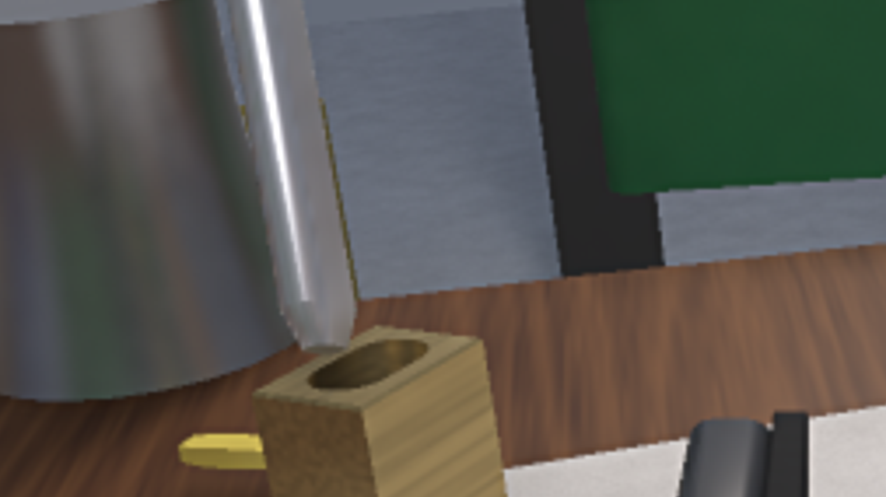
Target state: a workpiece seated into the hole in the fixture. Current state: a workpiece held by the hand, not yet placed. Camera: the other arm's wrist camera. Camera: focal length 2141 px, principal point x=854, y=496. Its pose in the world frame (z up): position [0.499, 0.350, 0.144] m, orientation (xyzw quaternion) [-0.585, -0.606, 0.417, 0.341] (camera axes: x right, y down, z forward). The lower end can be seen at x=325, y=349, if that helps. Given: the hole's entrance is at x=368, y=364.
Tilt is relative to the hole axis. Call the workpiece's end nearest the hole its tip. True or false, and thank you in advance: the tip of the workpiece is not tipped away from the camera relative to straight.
True
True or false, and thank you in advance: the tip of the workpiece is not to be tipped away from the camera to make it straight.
False
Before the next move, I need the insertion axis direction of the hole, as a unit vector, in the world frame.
[0.00, 0.00, -1.00]
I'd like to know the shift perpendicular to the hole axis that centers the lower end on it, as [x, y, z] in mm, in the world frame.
[-7.2, 1.5, 0.0]
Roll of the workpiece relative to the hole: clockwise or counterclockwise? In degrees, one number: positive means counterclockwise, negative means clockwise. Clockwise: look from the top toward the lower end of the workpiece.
21
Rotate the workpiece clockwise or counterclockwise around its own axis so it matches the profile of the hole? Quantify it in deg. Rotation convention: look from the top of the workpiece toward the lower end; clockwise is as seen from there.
clockwise, 21°
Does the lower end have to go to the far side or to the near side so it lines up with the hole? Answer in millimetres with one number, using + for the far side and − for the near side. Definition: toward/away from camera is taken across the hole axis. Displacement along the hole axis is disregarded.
6
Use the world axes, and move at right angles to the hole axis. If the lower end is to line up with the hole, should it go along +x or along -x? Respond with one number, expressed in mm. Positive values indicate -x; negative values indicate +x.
7
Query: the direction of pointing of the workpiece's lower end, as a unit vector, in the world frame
[0.47, 0.16, -0.87]
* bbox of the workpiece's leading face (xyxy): [302, 344, 348, 355]
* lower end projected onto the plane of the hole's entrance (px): x=333, y=391
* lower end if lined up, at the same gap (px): x=361, y=323
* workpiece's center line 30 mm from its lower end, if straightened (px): x=268, y=47
